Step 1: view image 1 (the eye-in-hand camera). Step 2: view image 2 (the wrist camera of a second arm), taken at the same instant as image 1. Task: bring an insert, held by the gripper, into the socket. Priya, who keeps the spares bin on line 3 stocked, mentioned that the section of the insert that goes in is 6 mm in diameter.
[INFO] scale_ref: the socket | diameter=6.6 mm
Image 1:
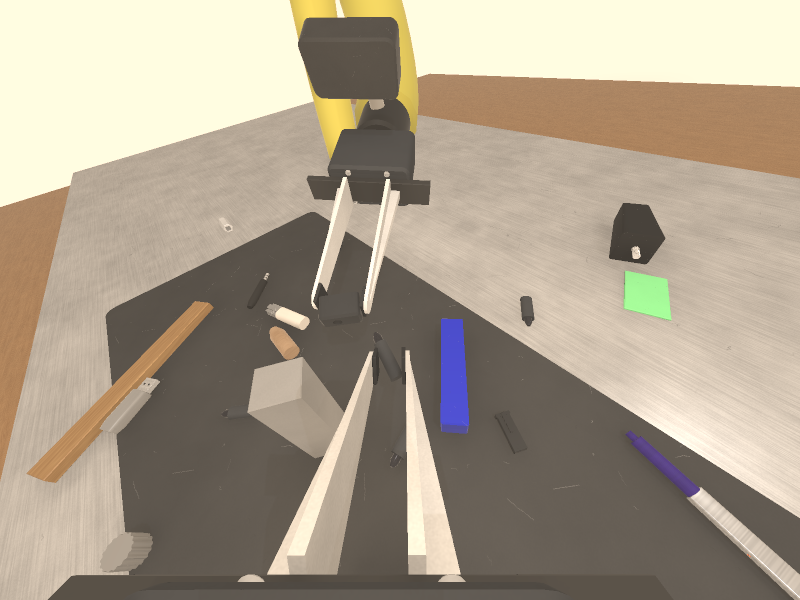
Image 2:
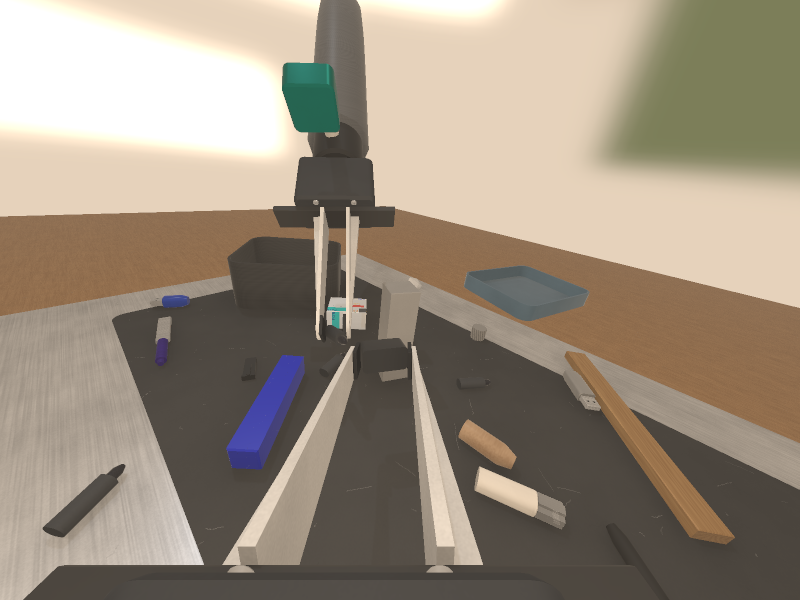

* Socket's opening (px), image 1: (337, 322)
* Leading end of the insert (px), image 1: (375, 332)
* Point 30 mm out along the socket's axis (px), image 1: (338, 365)
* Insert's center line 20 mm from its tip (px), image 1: (388, 359)
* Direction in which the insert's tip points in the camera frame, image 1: [-0.45, -0.80, 0.40]
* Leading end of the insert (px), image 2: (345, 342)
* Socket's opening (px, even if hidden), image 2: (384, 349)
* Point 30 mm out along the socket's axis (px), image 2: (377, 334)
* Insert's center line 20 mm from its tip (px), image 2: (335, 335)
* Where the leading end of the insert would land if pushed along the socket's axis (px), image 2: (346, 349)
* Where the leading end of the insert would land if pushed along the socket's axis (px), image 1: (373, 315)
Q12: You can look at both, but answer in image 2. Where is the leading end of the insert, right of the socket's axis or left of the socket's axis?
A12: Left
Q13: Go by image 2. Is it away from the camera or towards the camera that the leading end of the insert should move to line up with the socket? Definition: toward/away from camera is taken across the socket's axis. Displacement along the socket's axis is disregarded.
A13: Away
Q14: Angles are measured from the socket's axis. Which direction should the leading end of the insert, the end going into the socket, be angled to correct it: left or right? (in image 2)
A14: left
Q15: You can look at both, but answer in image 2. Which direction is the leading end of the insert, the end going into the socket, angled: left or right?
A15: right
